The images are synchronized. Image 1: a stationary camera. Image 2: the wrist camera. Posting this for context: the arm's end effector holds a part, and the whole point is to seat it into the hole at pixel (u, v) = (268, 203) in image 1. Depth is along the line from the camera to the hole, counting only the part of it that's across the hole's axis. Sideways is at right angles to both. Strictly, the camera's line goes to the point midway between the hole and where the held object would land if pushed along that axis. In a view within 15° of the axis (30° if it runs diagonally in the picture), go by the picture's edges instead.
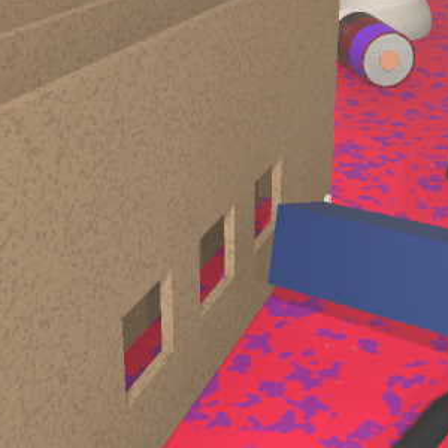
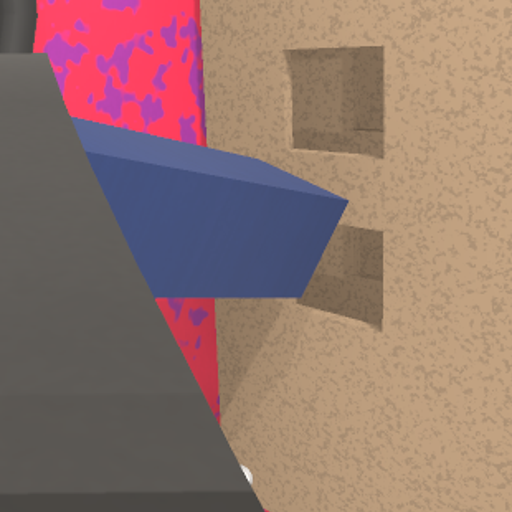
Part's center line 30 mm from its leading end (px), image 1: (416, 271)
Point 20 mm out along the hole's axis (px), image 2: (258, 307)
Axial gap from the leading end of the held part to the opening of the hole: 10.4 mm
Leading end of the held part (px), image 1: (296, 240)

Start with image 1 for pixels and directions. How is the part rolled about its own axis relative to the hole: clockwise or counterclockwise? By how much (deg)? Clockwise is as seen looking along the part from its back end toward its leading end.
Clockwise, 18 degrees

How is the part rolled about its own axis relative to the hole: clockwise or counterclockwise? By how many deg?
Clockwise, 18 degrees

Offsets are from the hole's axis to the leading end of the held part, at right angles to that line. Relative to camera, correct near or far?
Far

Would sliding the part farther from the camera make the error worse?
No
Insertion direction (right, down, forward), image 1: [-0.97, -0.14, 0.22]
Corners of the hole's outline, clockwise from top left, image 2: (286, 215), (383, 231), (382, 333), (288, 307)
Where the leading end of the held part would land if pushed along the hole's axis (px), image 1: (251, 233)

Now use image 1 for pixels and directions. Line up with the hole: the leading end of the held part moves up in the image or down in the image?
Up

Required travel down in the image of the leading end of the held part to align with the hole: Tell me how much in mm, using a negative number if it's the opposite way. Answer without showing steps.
-7.2
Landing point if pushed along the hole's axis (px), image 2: (316, 211)
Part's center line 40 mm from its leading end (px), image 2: (121, 207)

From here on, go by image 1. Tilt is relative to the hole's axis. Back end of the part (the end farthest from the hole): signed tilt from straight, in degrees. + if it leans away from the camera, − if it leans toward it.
-19°

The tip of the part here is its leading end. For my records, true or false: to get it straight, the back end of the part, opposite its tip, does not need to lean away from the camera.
False
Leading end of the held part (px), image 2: (279, 226)
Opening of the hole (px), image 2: (332, 272)

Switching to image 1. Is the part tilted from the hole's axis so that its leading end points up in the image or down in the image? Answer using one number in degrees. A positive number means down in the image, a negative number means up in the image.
-3
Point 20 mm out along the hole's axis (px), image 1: (352, 216)
